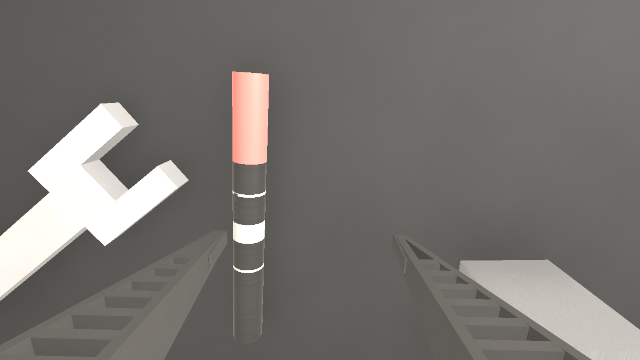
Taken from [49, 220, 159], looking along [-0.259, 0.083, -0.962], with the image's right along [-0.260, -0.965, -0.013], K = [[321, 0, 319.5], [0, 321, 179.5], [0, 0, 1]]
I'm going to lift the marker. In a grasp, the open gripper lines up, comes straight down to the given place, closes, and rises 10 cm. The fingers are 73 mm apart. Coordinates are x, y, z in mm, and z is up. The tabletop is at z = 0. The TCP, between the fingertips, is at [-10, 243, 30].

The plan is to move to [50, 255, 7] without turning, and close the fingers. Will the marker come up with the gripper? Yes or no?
Yes

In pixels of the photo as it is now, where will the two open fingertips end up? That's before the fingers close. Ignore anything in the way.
[172, 106] and [330, 109]

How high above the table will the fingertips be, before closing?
7 mm

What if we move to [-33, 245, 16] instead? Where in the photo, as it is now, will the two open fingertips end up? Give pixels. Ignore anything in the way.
[245, 265] and [390, 269]

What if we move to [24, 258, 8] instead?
[187, 162] and [337, 165]
